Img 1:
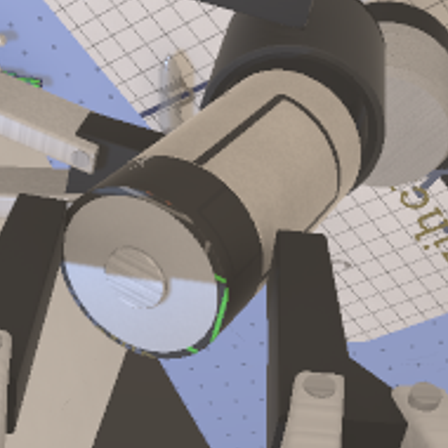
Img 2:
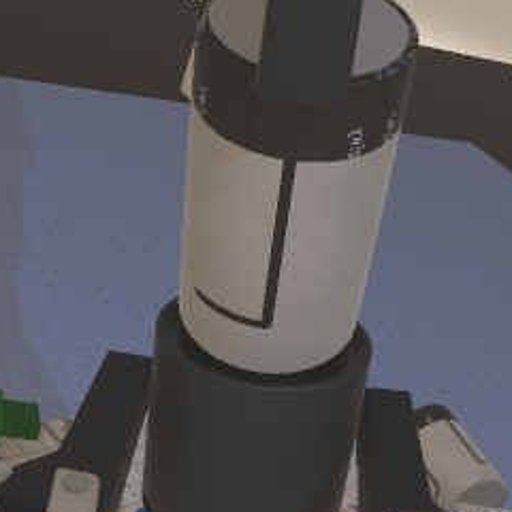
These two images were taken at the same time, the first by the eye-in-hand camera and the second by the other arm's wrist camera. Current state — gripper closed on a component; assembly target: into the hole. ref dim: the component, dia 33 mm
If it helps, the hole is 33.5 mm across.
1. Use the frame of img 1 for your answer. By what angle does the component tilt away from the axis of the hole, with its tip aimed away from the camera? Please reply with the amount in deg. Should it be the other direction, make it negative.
2
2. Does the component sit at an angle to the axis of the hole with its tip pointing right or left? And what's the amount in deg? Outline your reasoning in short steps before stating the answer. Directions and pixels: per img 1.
Tip at [288, 142]
50 mm back along its center line: [170, 247]
If it were straight, that would be at [262, 281]
The difference has a component of 97.0 px left
At about 5.82 px/mm, that's 97.0 / 5.82 = 16.7 mm
Its back end leans asin(16.7 / 50) = 20° that way, so its tip points right
=> Right, 20°
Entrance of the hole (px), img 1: [290, 131]
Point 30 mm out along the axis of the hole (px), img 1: [277, 204]
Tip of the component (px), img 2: [268, 306]
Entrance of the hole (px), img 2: [265, 331]
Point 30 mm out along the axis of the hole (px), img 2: [286, 182]
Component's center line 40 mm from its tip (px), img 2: [292, 134]
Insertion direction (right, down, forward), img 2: [-0.14, 0.96, 0.24]
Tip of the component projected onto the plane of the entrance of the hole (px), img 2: [264, 331]
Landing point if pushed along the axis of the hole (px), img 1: [290, 130]
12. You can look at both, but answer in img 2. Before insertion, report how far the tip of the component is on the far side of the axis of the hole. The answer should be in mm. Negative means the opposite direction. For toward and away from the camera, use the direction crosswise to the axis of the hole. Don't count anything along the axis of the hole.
-0.1
